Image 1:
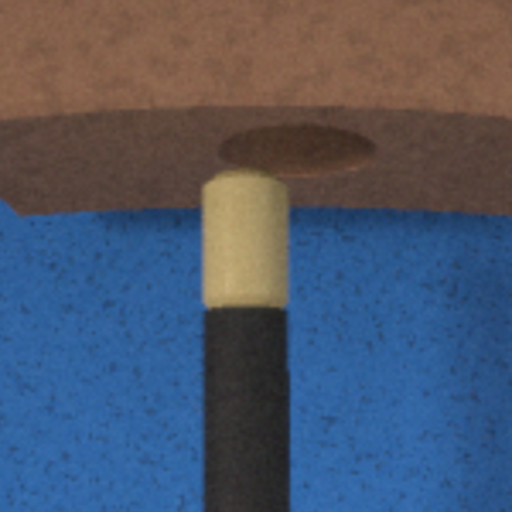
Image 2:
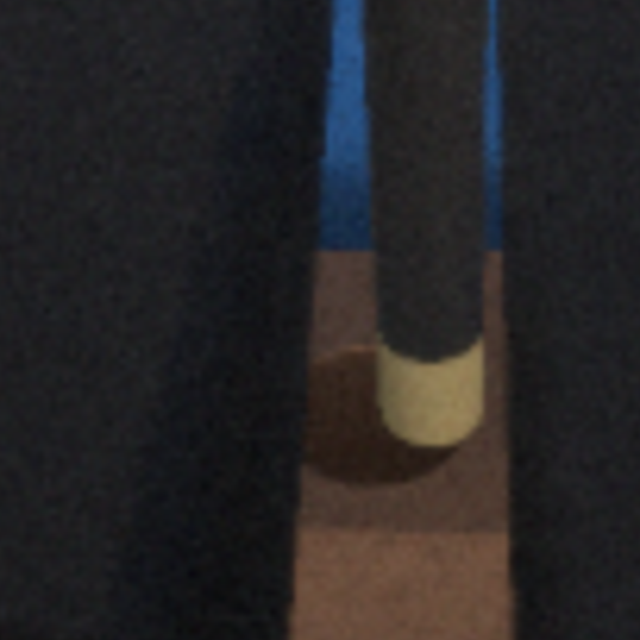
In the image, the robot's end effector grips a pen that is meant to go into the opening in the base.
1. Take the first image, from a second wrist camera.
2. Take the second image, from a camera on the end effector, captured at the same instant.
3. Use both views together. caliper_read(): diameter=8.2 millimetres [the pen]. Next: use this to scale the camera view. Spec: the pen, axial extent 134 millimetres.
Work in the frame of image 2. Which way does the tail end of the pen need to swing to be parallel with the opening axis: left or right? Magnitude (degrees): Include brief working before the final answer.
Leading end at [431, 413]
30 mm back along its center line: [427, 190]
If it were straight, that would be at [428, 188]
The difference has a component of 0.7 px left
At about 14.27 px/mm, that's 0.7 / 14.27 = 0.0 mm
Its tail end leans asin(0.0 / 30) = 0° that way
So: 0 degrees
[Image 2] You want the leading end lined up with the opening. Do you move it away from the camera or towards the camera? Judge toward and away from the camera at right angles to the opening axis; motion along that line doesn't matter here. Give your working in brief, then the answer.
Image 2: leading end at [431, 413], opening at [371, 414]
Image 1: leading end at [245, 179], opening at [297, 153]
Let g be the gap along the axis, d the offset away from image 2's camera, and s the offset to the right in image 2
s ≈ 4.9 mm
In image 2 it looks -0.2 mm out along the axis: 0.57 g + 0.82 d - 0.02 s = -0.2
In image 1 it looks 2.6 mm out along the axis: 0.94 g + 0.34 d + 0.01 s = 2.6
Solving: g = 3.7 mm, d = -2.7 mm
So: away
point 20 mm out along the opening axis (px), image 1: [298, 346]
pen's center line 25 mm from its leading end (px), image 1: [245, 434]
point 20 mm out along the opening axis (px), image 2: [363, 277]
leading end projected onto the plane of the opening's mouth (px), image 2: [432, 436]
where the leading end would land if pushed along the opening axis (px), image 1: [246, 145]
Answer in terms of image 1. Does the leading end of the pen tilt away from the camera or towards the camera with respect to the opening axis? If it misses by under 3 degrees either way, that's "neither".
neither
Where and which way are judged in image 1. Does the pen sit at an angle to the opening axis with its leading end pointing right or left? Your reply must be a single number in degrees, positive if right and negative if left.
0
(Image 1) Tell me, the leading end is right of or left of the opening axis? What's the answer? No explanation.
left
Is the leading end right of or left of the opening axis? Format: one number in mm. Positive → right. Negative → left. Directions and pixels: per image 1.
-5.0
